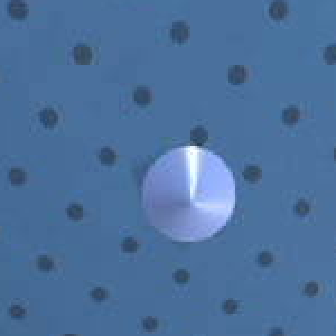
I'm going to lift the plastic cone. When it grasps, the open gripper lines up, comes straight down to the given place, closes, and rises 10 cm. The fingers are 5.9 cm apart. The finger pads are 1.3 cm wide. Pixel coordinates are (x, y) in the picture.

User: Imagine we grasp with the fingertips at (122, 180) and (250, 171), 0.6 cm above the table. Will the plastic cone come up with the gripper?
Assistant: No.
